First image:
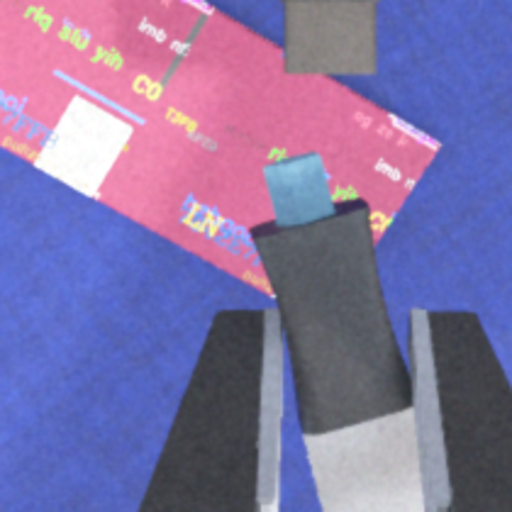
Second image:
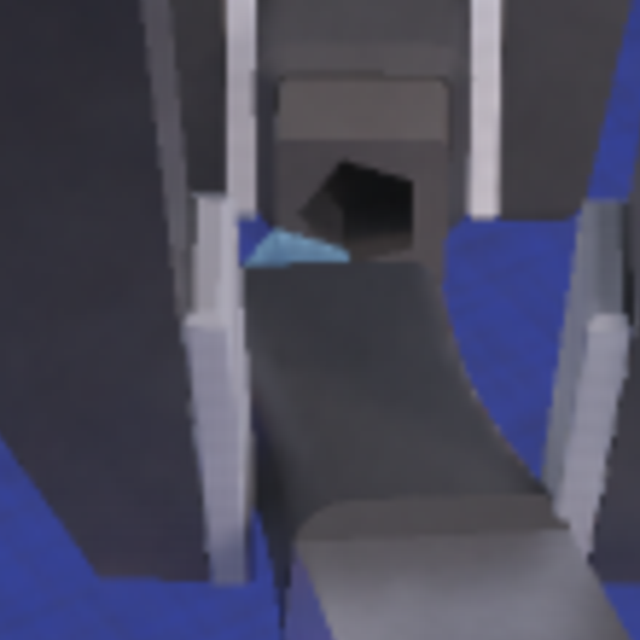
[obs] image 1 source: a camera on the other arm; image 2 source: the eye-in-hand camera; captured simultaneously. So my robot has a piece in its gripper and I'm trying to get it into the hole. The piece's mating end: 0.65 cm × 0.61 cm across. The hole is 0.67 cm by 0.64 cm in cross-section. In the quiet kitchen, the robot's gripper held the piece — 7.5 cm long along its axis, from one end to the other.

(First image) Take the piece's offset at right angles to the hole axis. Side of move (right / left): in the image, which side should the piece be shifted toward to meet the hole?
Right
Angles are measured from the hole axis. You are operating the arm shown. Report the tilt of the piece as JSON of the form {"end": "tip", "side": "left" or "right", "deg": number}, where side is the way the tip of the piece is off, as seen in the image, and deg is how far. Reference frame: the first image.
{"end": "tip", "side": "left", "deg": 15}
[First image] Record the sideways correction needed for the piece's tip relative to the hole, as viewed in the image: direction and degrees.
Right, 15°
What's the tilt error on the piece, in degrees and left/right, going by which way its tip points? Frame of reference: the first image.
15° left
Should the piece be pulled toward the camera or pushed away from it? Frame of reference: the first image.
pushed
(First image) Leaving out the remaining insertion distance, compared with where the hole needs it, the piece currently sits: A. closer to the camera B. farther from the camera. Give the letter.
A
